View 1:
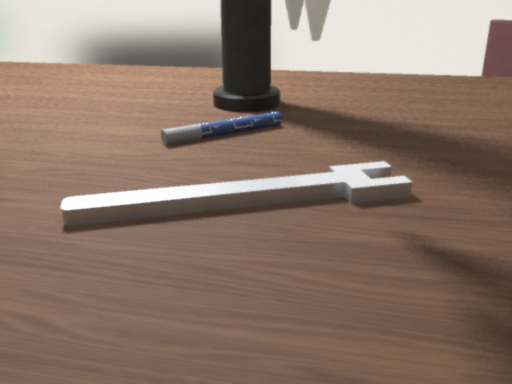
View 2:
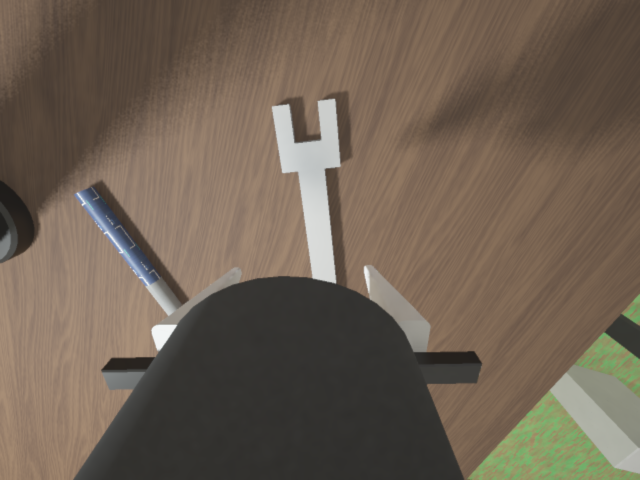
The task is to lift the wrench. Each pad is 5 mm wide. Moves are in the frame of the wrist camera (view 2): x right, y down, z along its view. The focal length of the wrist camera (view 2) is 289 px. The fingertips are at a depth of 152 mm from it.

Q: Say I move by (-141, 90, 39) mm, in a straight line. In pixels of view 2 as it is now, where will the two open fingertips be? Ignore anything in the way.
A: (43, 400) and (141, 399)

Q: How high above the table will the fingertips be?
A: 125 mm

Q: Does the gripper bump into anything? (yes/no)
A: no

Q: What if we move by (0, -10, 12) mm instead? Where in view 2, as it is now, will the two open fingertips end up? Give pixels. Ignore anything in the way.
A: (246, 250) and (361, 248)

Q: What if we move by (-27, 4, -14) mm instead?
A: (175, 281) and (311, 279)
